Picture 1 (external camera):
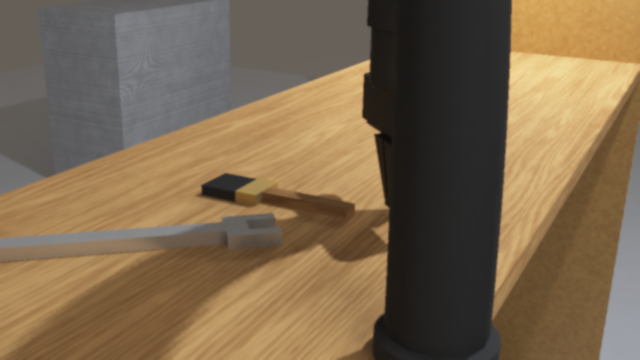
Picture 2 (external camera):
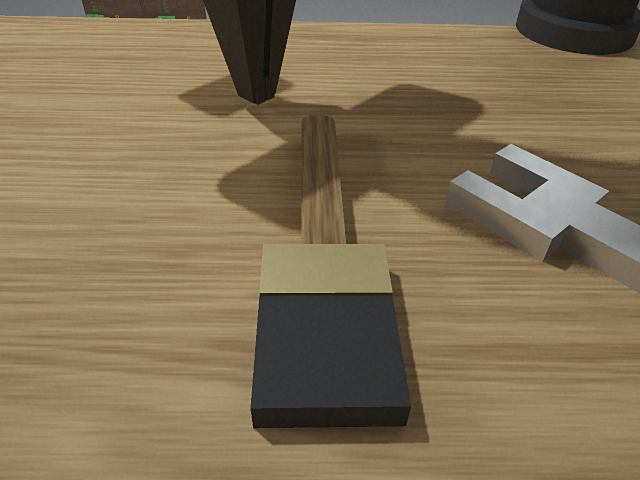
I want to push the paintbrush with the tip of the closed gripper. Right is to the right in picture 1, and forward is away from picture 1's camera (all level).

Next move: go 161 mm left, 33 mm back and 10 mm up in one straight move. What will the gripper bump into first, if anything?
The paintbrush
